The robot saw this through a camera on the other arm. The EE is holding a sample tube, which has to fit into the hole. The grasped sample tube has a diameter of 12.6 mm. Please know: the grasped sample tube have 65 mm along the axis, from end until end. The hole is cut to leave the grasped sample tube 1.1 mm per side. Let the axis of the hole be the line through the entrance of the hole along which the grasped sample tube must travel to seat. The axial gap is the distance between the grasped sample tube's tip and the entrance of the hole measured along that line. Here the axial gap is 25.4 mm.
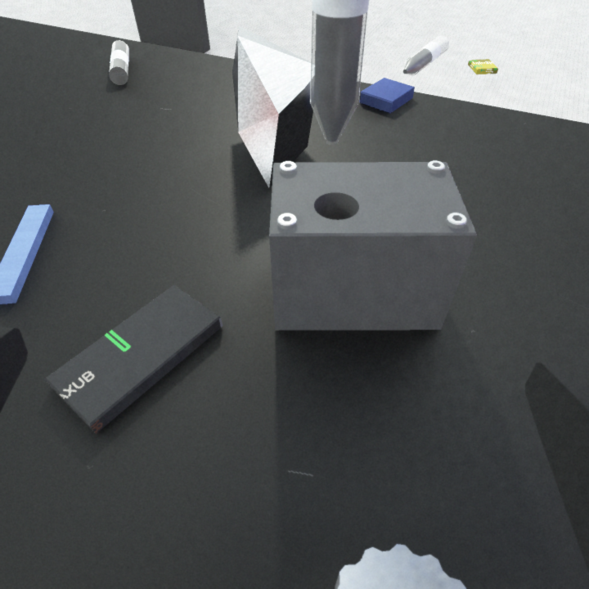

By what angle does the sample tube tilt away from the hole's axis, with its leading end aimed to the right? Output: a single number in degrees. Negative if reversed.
0
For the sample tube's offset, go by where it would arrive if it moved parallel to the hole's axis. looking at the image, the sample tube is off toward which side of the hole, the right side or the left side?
the left side
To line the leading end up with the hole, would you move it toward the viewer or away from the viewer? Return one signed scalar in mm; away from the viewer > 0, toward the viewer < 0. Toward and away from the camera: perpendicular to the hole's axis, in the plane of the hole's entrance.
5.2
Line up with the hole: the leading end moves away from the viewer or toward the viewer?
Away
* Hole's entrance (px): [336, 205]
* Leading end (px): [331, 142]
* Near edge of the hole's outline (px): [335, 219]
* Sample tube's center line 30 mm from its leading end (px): [339, 21]
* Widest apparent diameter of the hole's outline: 45 px
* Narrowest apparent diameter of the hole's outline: 27 px
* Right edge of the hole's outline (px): [359, 206]
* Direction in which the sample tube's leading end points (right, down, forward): [0.01, 0.67, 0.74]
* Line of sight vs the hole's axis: 54 deg
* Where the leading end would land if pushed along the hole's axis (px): [327, 215]
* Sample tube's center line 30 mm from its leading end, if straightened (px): [339, 21]
